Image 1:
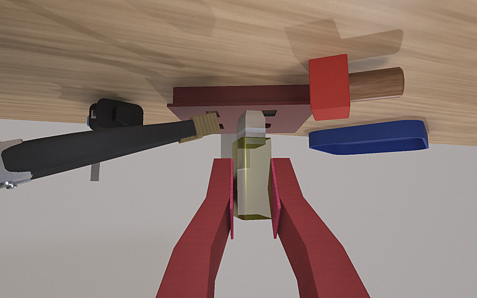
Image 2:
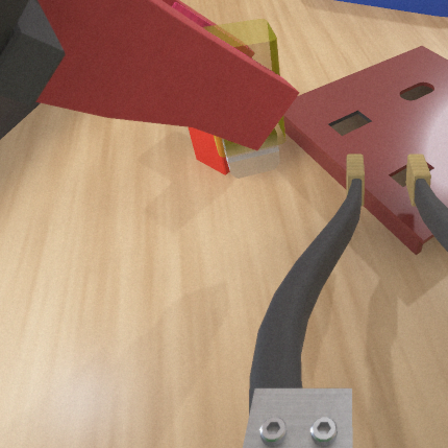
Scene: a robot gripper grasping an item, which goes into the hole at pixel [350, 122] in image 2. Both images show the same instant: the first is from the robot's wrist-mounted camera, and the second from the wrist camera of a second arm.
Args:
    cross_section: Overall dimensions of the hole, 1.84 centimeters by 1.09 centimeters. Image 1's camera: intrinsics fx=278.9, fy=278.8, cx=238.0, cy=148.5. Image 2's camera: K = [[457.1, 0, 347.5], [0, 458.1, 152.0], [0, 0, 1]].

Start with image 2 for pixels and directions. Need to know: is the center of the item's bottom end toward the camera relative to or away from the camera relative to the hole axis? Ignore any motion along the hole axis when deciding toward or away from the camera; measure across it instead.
Toward
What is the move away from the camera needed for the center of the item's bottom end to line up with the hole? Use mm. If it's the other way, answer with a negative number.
+43.6
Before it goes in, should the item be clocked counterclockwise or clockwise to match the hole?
counterclockwise
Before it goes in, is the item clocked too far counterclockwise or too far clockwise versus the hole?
clockwise
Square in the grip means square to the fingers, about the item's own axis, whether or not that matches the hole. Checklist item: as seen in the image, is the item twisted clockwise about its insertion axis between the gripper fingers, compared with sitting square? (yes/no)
Yes
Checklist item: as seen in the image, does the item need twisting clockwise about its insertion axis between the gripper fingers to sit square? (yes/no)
No
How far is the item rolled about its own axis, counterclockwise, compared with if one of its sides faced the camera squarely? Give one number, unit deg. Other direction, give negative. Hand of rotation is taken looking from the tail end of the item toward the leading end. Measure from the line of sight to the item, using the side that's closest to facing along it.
+7
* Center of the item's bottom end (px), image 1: (250, 113)
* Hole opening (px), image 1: (268, 113)
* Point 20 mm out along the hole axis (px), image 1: (269, 140)
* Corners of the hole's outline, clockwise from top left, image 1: (261, 110), (277, 110), (274, 116), (260, 116)
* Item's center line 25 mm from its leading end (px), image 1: (250, 160)
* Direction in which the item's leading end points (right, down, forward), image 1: [-0.01, -0.99, 0.13]
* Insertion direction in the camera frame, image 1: [-0.01, -0.99, 0.13]
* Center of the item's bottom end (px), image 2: (253, 167)
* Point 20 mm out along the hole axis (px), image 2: (351, 86)
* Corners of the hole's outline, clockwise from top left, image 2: (327, 124), (357, 110), (372, 121), (341, 136)
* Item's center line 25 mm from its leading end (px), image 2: (245, 112)
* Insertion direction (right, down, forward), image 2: [-0.02, 0.75, 0.66]
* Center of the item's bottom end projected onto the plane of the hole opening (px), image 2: (258, 194)
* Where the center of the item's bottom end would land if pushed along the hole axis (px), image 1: (249, 86)
